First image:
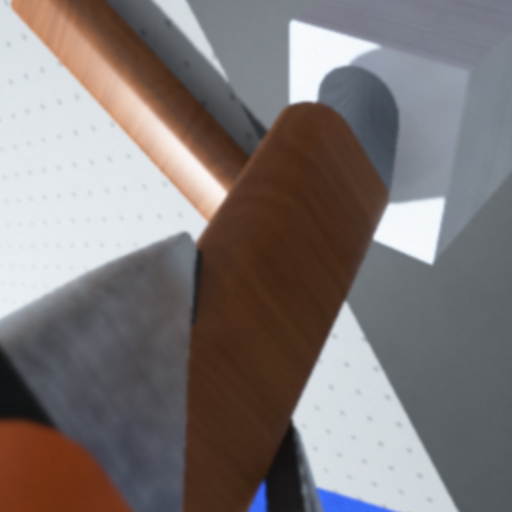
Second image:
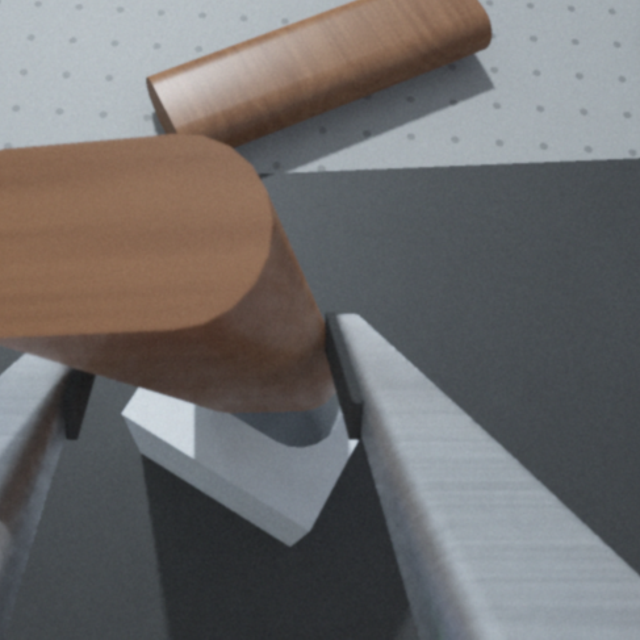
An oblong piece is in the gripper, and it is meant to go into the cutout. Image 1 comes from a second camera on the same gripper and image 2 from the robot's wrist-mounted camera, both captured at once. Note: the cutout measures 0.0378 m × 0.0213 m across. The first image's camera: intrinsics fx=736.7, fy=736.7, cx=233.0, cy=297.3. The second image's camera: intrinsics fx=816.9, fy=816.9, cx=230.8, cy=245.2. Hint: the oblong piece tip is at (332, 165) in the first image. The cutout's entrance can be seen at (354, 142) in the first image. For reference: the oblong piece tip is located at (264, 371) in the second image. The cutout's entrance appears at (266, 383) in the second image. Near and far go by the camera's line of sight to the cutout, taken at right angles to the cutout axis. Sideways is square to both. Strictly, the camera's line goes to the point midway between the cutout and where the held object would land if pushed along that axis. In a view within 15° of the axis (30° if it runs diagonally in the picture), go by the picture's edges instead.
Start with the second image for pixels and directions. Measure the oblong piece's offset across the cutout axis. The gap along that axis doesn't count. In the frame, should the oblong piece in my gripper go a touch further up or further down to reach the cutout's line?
down
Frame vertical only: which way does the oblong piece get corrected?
Toward the bottom
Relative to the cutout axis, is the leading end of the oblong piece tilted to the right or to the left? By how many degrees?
Right, 11°
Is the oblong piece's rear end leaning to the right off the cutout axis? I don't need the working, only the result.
No
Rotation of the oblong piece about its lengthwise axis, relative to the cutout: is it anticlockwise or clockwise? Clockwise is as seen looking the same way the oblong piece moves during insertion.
Anticlockwise
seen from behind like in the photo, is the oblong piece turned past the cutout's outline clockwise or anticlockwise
anticlockwise
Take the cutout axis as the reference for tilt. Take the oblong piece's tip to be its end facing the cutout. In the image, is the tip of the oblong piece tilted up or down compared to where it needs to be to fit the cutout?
up
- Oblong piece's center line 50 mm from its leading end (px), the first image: (242, 330)
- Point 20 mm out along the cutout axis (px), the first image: (304, 185)
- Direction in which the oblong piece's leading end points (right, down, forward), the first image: [0.41, -0.72, 0.56]
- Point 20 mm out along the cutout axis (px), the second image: (272, 360)
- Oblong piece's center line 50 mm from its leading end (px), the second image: (222, 339)
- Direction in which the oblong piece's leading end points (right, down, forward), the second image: [0.18, 0.25, 0.95]
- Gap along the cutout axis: 8.8 mm
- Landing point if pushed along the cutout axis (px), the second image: (262, 381)
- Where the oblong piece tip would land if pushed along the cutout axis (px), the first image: (353, 147)
